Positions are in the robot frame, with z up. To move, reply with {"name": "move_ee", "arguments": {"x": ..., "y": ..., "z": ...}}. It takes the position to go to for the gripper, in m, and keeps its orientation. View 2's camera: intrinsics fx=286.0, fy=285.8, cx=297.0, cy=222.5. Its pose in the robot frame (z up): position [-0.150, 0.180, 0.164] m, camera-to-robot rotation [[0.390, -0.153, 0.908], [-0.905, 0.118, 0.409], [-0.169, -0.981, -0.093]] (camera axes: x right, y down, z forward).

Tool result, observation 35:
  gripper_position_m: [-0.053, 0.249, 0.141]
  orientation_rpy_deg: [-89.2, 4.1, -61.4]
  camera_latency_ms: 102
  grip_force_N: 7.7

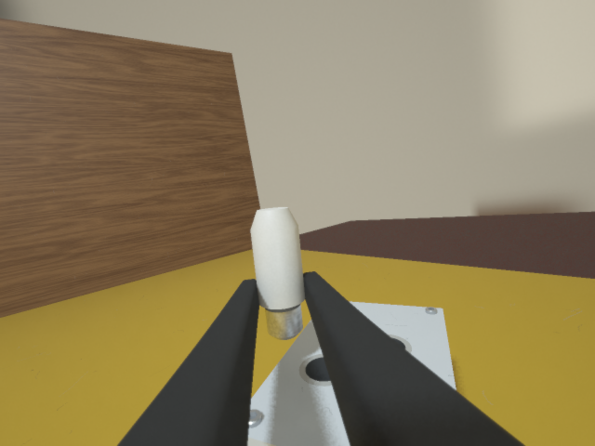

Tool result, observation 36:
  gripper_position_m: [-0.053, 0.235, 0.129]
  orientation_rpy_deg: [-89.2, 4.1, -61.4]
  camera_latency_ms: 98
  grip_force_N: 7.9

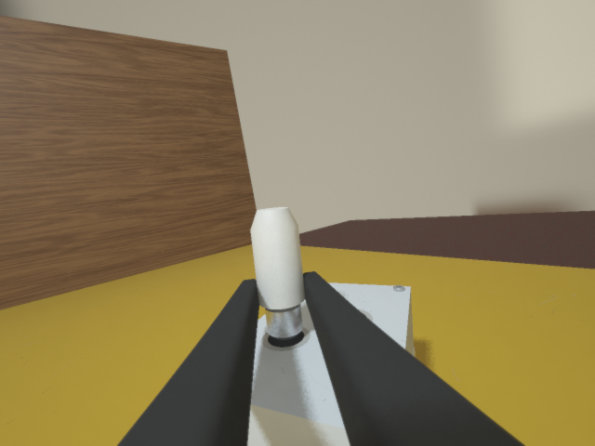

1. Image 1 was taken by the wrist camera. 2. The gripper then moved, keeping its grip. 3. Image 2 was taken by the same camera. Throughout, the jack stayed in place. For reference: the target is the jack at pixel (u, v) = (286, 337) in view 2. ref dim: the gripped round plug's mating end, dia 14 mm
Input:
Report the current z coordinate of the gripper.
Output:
0.129

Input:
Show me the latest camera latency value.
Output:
98 ms
